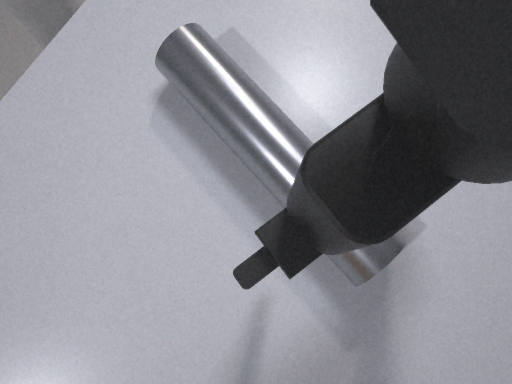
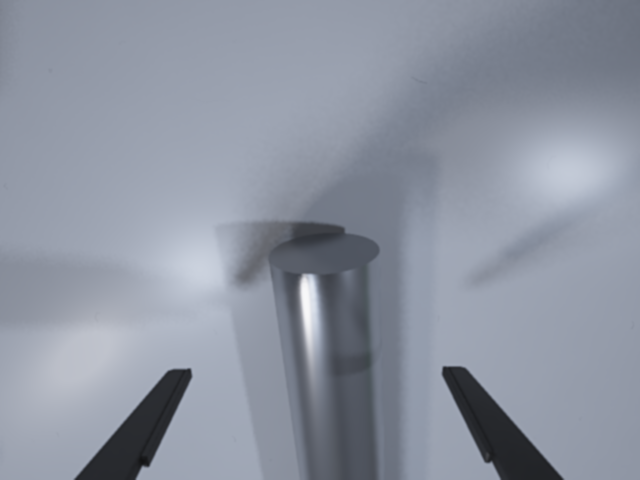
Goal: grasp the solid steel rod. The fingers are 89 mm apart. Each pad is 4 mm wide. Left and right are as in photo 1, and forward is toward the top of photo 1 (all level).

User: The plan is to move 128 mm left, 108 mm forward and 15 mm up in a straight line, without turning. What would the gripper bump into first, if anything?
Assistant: Nothing
